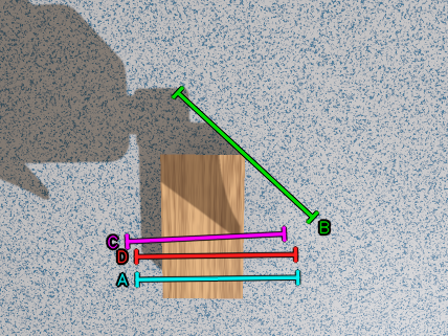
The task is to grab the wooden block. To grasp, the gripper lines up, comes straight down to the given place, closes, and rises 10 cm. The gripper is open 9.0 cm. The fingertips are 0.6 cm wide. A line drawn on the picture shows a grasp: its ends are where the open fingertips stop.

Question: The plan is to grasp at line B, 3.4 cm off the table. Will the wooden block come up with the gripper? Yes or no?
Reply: No
